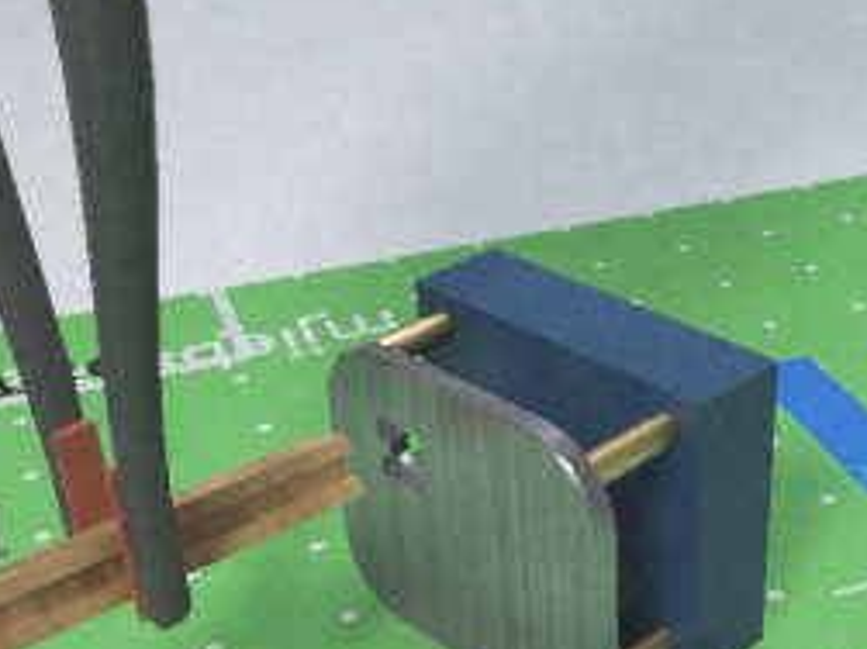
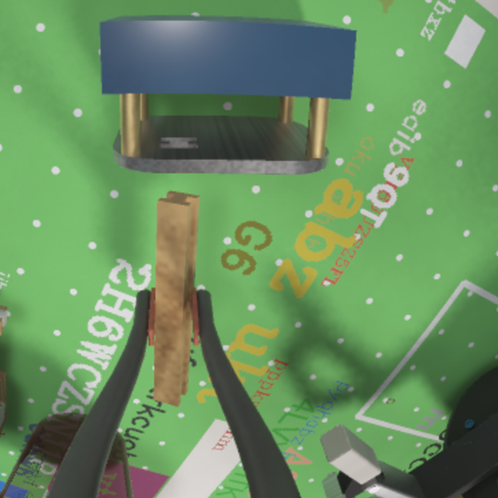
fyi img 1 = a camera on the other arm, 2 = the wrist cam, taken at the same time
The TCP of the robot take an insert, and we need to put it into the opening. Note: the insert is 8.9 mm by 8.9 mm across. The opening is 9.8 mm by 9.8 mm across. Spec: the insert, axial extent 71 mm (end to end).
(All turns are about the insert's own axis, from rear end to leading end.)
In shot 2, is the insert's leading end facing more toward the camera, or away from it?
Toward
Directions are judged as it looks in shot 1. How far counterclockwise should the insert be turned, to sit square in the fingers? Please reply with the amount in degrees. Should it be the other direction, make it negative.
-22
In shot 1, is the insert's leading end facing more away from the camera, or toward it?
Away
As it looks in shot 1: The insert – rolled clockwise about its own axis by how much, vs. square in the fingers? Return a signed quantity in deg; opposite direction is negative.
-22
